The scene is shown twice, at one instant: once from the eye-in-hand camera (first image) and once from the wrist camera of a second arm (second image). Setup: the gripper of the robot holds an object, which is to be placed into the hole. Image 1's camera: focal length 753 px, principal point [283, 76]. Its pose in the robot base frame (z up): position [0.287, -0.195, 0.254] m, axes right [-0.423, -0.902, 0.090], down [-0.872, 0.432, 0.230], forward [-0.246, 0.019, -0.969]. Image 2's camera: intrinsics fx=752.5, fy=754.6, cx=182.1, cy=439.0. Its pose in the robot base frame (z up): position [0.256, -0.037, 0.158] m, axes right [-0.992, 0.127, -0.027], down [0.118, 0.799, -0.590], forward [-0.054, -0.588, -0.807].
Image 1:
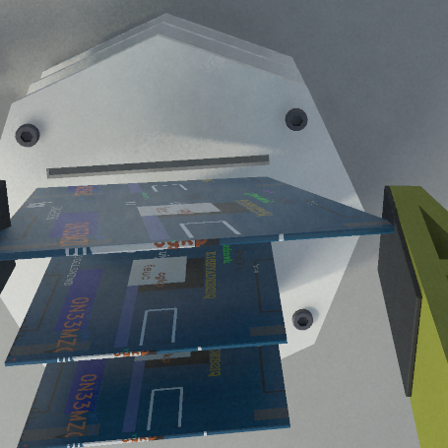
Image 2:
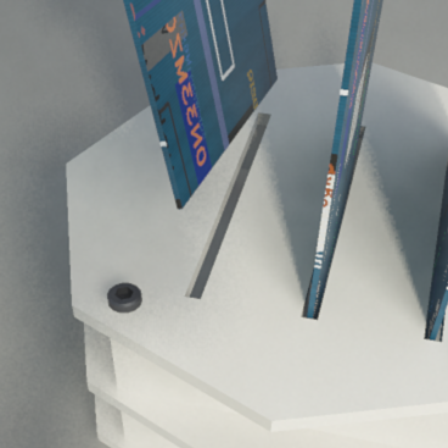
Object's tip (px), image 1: [155, 183]
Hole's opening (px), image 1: [159, 166]
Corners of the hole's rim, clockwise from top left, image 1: [46, 168], [269, 154], [269, 164], [47, 178]
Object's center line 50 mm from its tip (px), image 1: [177, 209]
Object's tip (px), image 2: [234, 136]
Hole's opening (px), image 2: [232, 195]
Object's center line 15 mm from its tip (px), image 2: [216, 42]
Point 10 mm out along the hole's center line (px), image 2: [234, 146]
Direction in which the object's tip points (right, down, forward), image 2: [0.24, 0.74, 0.63]
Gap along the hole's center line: 12 mm
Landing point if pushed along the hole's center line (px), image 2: [232, 195]
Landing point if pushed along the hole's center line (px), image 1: [159, 166]

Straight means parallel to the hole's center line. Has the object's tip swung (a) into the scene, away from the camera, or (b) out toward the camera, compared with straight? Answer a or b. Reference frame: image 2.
b

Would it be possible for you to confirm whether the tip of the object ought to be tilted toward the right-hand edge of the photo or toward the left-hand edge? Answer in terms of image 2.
It ought to be tilted toward the left-hand edge.

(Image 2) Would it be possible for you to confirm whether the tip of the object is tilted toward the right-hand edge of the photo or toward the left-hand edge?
It is tilted toward the right-hand edge.

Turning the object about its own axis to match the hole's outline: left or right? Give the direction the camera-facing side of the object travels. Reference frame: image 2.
Right

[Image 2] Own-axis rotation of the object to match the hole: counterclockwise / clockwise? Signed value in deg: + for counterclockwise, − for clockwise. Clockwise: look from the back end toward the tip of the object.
3
